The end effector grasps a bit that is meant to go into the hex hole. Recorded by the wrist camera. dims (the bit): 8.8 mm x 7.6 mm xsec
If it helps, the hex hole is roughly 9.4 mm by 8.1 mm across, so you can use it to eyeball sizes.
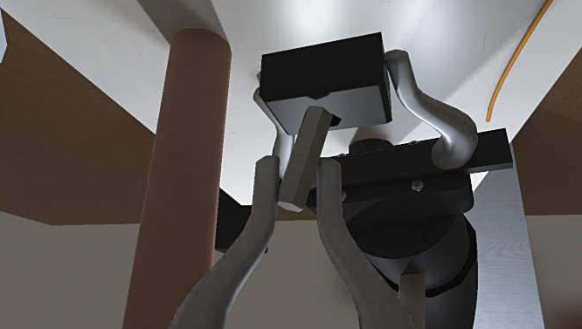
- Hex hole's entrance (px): (327, 120)
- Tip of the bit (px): (319, 112)
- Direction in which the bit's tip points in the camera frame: [0.29, -0.90, 0.33]
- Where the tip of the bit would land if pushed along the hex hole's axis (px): (319, 103)
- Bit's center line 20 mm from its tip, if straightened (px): (318, 174)
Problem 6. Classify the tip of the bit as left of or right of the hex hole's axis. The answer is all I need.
Left
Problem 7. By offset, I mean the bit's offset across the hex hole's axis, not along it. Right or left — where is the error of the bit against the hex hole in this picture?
Left
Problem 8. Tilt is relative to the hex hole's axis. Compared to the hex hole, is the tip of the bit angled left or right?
Right.
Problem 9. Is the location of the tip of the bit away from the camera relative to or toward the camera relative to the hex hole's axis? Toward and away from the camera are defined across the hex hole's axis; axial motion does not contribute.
Toward
